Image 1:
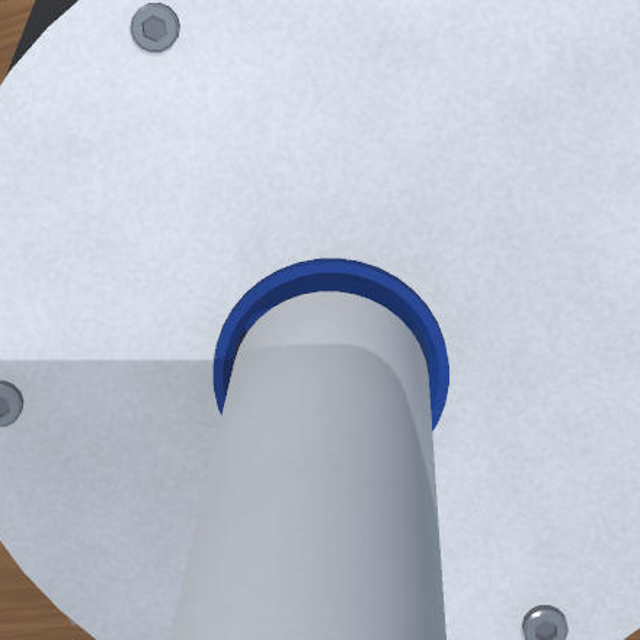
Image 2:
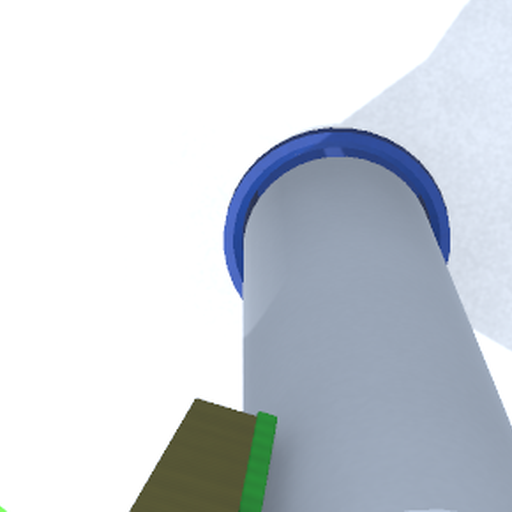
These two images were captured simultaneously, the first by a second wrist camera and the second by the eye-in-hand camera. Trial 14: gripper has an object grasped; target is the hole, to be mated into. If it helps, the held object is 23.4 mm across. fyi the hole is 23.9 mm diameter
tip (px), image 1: (330,383)
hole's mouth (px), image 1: (330,376)
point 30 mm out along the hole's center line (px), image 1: (332,477)
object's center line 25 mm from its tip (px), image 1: (322,482)
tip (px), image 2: (337,248)
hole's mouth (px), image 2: (337,241)
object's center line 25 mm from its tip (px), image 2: (352,322)
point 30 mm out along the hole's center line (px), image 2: (334,342)
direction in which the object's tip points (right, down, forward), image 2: [-0.11, -0.14, 0.98]
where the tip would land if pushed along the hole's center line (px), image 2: (337,241)
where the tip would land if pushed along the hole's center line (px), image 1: (330,376)

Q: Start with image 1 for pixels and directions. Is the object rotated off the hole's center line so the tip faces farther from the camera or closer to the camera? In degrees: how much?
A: 4° closer

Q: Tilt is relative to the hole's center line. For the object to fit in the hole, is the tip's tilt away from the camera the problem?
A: No
